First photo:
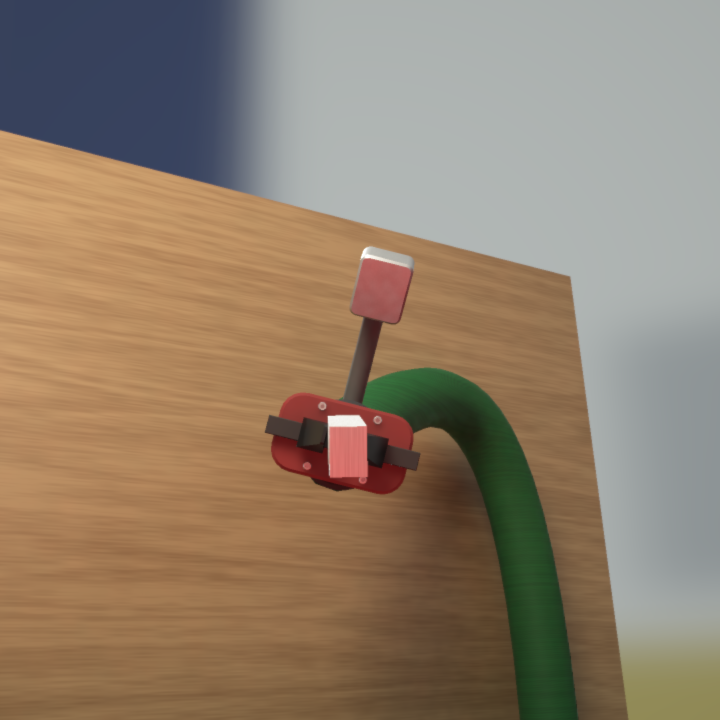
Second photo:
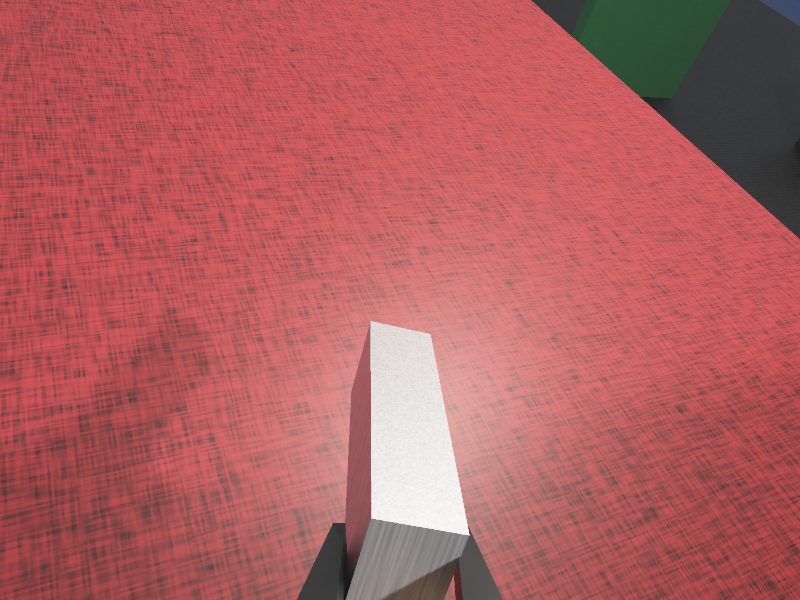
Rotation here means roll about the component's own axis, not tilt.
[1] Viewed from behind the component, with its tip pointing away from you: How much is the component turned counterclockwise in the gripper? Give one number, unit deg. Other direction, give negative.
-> -14.9
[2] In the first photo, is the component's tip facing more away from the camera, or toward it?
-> Toward
